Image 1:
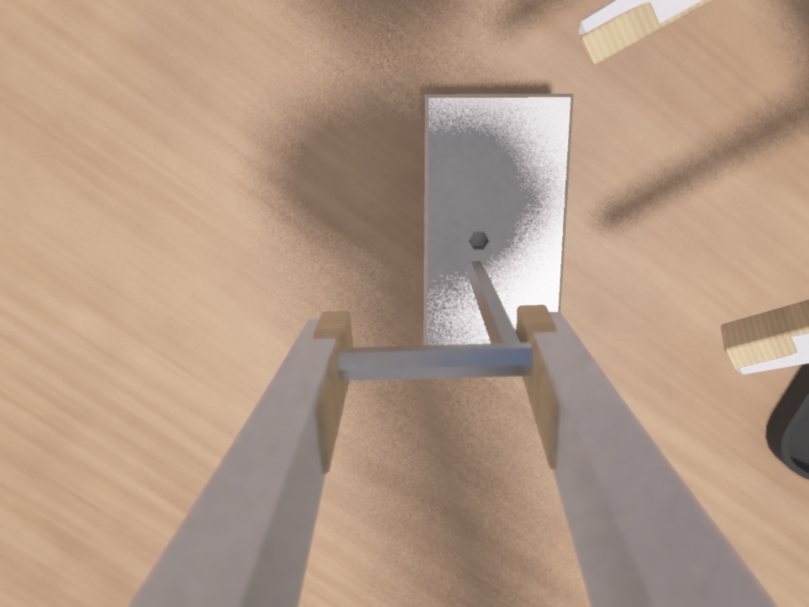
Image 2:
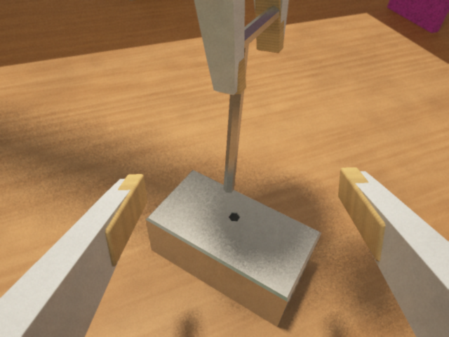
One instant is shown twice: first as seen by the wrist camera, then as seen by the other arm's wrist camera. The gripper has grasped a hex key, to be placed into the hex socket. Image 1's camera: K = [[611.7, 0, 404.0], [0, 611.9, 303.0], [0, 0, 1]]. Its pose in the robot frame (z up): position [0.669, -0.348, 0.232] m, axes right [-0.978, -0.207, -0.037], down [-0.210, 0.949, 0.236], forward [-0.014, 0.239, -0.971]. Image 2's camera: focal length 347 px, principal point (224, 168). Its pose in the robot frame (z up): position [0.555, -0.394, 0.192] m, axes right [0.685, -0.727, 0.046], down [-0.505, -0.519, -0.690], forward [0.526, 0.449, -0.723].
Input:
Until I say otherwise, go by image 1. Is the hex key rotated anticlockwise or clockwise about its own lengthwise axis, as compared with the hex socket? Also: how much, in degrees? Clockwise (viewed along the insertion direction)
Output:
Anticlockwise, 2 deg

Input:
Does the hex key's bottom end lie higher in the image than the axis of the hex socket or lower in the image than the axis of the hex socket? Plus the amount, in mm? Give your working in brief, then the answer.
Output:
Tip at (475, 269), hex socket at (479, 240)
Gap along the axis ≈ 17.1 mm
Pushed straight in, it lands at (471, 259)
Its miss has a component of 18.7 px toward the bottom of the picture
Scale that way ≈ 3.06 px/mm
Offset = 18.7 / 3.06 = 6.1 mm
Final answer: Lower, 6.1 mm

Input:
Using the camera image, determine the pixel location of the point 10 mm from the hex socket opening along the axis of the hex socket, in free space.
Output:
(482, 245)

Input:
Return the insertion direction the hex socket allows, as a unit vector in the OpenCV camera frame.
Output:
[0.04, -0.24, 0.97]

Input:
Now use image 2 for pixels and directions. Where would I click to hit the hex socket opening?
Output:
(234, 216)

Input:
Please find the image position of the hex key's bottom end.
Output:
(228, 189)

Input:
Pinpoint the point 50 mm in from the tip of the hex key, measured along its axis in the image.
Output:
(235, 114)

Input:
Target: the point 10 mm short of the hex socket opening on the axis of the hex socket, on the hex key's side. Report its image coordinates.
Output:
(235, 205)

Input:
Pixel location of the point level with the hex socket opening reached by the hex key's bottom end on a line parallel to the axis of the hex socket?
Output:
(227, 209)

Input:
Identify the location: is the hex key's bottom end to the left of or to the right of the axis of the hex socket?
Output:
Left
